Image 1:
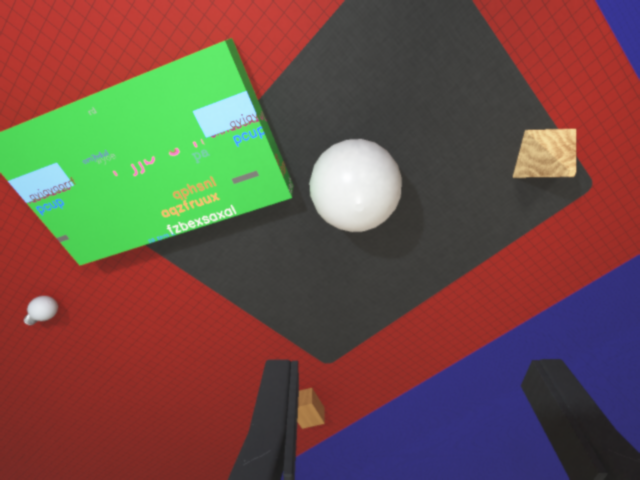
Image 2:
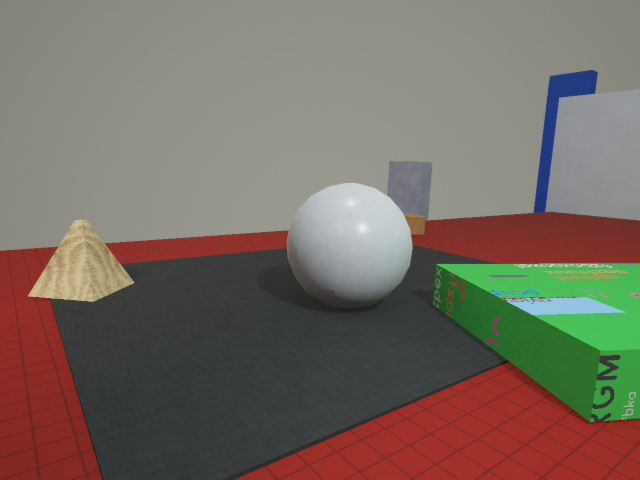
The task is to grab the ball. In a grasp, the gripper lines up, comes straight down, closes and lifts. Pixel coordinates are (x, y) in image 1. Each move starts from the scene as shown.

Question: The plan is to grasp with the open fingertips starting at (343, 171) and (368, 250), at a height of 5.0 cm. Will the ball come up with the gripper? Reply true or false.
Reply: false

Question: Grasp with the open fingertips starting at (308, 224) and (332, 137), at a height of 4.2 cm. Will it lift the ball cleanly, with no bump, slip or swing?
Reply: No.

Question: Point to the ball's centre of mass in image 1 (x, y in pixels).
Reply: (355, 186)

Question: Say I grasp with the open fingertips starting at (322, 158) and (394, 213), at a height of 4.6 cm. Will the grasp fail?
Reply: No.
